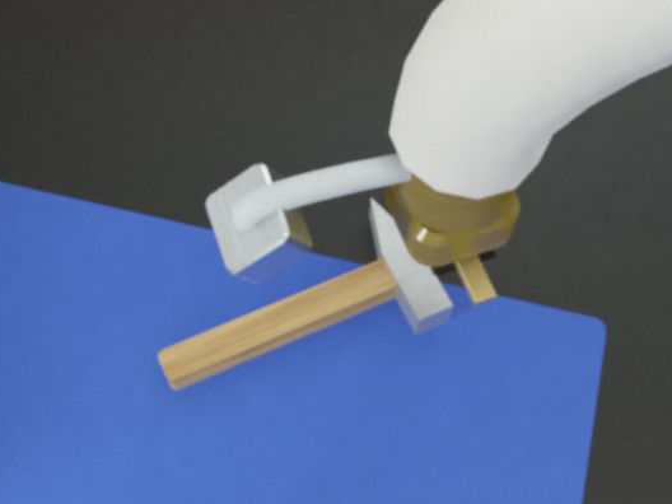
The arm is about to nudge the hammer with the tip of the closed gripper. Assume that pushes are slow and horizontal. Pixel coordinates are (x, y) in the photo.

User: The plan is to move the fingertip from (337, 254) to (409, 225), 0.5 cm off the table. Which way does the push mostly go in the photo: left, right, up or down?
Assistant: right

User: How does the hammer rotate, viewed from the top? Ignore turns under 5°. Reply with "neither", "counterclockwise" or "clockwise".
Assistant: clockwise
